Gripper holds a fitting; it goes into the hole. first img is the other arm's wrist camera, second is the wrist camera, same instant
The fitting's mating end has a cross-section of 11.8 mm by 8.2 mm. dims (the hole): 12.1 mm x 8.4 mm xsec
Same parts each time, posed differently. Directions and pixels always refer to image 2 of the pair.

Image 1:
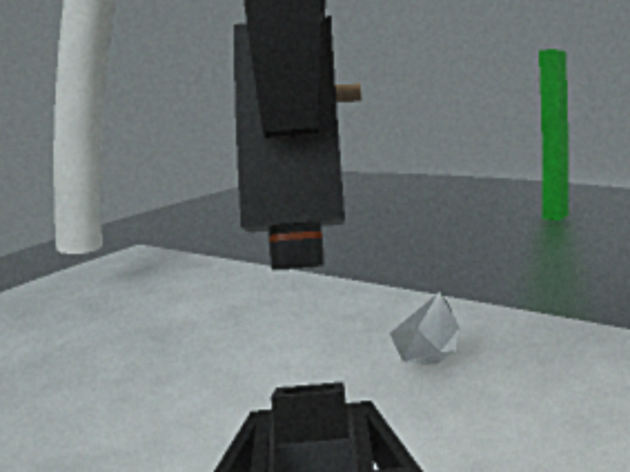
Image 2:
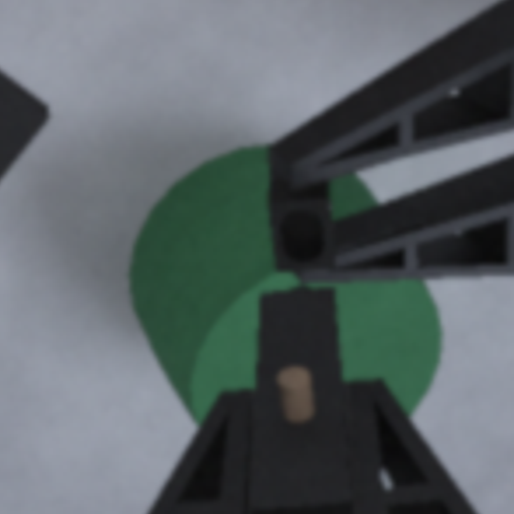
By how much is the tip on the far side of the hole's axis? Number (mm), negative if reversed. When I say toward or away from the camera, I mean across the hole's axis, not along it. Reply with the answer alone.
0.0
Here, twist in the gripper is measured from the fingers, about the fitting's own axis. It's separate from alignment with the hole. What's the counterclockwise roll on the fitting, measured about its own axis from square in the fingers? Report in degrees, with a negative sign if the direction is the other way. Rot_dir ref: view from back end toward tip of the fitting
0

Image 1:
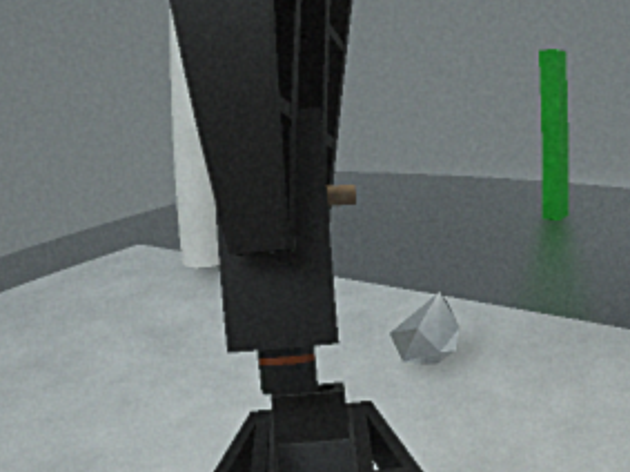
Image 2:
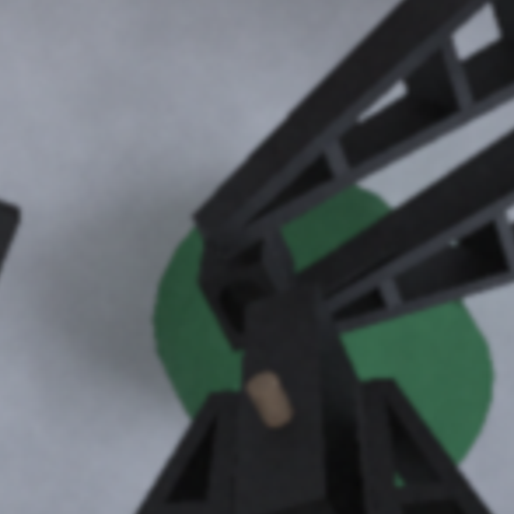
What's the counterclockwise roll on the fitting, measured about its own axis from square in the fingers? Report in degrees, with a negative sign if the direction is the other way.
16

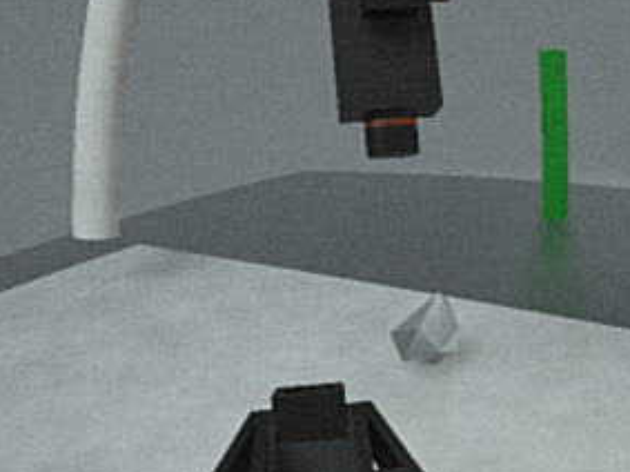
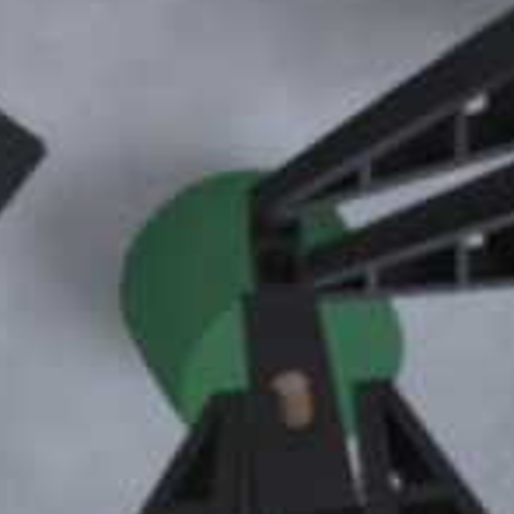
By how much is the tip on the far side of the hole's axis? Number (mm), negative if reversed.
-22.8
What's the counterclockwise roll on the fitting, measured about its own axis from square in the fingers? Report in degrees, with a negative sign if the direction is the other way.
1
